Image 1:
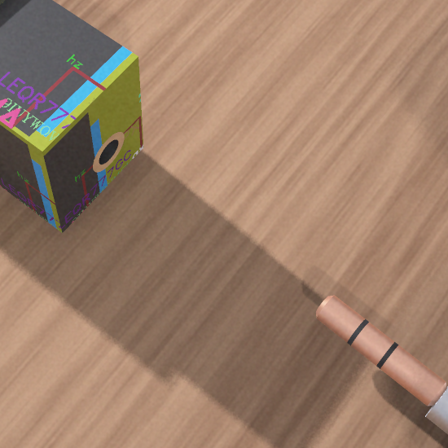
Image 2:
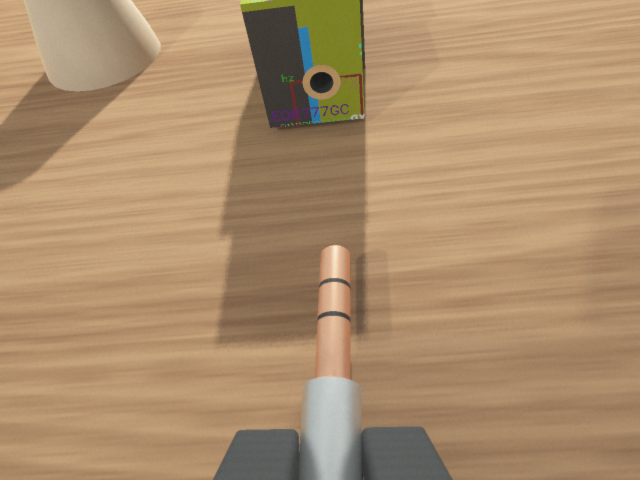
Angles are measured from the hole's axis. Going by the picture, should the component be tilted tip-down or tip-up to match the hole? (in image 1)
tip-down

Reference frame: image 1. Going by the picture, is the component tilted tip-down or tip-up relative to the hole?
tip-up

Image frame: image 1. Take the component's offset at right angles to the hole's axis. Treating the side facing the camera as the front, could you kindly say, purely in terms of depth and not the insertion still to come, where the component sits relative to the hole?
Behind it
